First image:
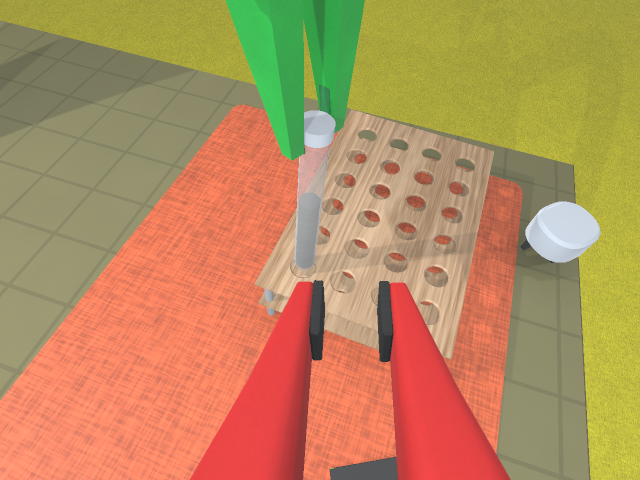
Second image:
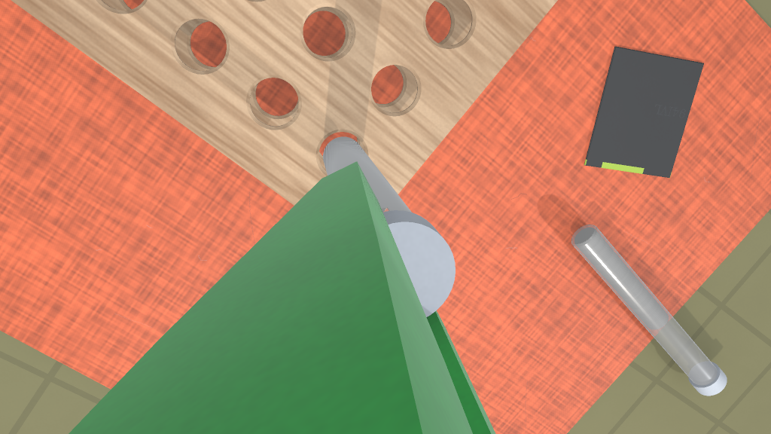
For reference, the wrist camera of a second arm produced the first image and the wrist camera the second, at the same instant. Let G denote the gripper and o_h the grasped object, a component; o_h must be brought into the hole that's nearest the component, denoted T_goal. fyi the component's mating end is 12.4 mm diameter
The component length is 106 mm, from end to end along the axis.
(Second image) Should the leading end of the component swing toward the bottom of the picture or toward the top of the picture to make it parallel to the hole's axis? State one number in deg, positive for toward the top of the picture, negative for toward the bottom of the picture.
2
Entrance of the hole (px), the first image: (303, 266)
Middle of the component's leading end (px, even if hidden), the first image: (304, 262)
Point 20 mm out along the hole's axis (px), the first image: (303, 248)
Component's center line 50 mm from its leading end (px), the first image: (308, 211)
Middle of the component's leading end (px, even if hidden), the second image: (343, 156)
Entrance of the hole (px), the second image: (342, 155)
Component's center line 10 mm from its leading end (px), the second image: (345, 161)
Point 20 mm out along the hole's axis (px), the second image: (347, 168)
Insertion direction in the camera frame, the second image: [-0.14, -0.28, 0.95]
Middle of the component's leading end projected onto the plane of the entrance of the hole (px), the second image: (342, 153)
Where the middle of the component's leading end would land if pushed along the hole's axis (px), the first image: (304, 266)
